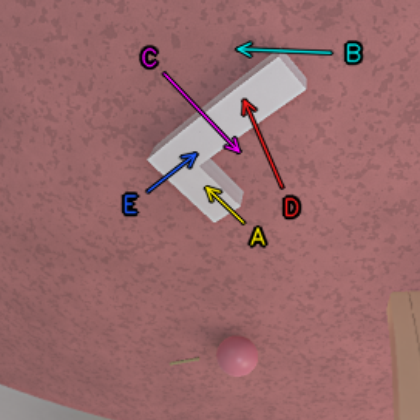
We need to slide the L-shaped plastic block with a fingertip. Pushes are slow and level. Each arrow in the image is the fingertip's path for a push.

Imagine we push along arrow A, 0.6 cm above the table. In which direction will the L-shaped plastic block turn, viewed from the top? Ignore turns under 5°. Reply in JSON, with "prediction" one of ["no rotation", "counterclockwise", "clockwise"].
{"prediction": "clockwise"}
